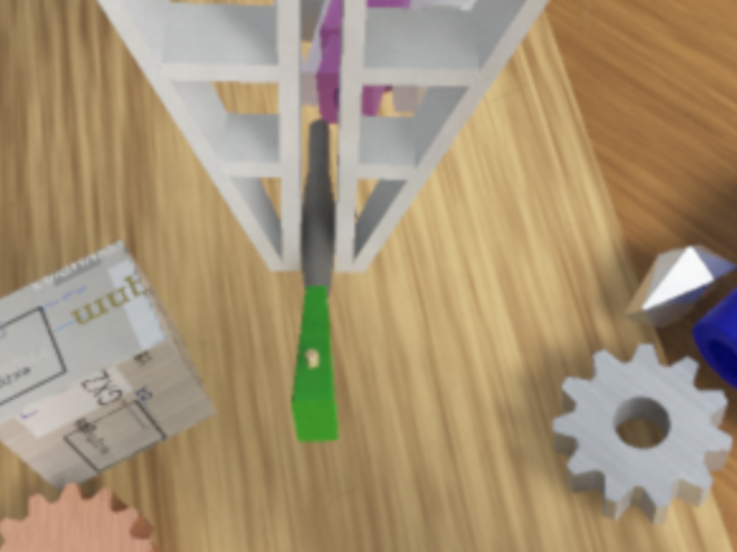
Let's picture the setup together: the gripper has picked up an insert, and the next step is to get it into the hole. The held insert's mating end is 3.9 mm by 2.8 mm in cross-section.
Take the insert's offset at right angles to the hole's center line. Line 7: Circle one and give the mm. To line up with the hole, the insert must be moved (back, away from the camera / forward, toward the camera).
Forward, toward the camera, 2 mm
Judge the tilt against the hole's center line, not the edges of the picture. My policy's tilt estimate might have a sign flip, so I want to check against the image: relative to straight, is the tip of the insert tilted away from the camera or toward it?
The tip is tilted away from the camera.
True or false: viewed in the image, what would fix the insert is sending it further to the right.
True
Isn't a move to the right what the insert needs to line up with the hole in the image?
Yes
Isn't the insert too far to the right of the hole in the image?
No
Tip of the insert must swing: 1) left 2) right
2
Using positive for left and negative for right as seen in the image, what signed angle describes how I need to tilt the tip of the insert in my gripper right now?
-11°
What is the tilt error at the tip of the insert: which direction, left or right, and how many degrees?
Left, 11°
